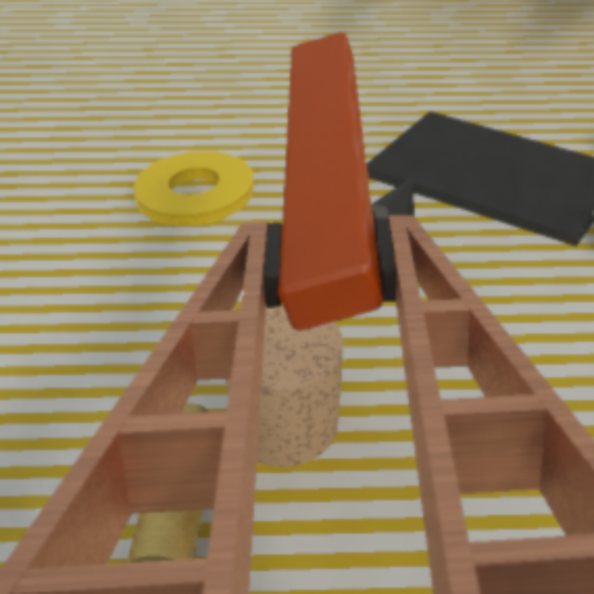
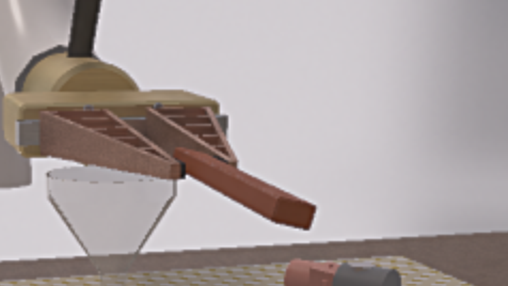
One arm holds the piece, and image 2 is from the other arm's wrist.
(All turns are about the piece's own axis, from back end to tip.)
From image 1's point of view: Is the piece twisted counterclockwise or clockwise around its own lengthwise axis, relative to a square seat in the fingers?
counterclockwise
